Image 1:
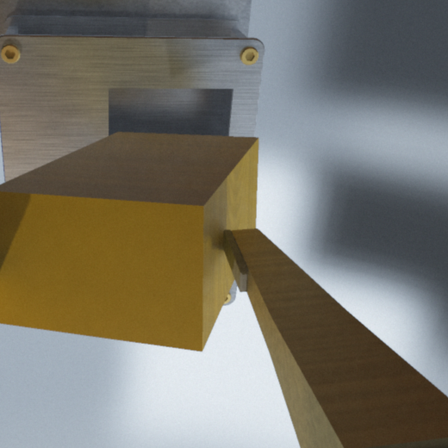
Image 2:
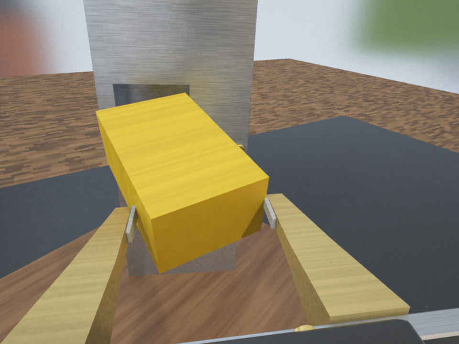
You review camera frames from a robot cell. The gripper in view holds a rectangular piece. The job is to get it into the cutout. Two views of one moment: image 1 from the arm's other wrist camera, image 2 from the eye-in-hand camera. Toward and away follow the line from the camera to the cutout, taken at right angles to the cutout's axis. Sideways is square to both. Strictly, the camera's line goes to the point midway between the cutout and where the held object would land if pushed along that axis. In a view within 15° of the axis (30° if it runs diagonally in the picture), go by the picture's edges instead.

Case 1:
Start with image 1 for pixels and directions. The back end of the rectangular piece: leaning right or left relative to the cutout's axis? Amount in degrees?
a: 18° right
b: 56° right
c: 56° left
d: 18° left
d

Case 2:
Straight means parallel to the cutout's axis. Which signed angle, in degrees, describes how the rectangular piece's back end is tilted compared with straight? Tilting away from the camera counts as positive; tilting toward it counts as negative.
-19°

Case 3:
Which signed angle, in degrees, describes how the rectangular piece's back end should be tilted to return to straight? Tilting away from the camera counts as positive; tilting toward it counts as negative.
+19°

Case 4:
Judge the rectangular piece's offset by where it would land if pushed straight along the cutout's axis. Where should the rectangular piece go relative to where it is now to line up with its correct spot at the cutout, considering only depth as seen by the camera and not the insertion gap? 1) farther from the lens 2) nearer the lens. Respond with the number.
2

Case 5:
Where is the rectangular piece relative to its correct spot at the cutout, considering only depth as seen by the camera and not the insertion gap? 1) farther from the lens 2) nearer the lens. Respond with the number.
1

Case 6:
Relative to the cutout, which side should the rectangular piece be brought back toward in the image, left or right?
Right

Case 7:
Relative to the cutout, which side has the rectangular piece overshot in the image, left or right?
Left

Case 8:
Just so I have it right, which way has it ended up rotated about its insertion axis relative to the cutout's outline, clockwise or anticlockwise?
Anticlockwise
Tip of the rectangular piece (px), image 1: [186, 180]
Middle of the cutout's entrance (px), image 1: [169, 127]
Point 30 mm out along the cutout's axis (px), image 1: [182, 163]
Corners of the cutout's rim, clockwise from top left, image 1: [108, 88], [233, 88], [226, 164], [108, 165]
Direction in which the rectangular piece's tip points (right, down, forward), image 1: [0.28, -0.25, 0.93]
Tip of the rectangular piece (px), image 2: [146, 127]
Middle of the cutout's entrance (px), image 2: [153, 108]
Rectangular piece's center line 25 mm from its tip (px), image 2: [165, 155]
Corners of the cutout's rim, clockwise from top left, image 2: [112, 83], [189, 84], [190, 131], [118, 131]
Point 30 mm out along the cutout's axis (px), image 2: [148, 125]
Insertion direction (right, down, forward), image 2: [-0.12, -0.45, 0.88]
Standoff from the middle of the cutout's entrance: 0.038 m
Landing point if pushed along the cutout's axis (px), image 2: [152, 105]
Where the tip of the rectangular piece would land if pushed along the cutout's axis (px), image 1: [169, 133]

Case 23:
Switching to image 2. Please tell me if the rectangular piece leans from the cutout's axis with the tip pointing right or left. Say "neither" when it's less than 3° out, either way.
Left

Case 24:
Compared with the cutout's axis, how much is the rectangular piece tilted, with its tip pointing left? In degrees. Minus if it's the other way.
26
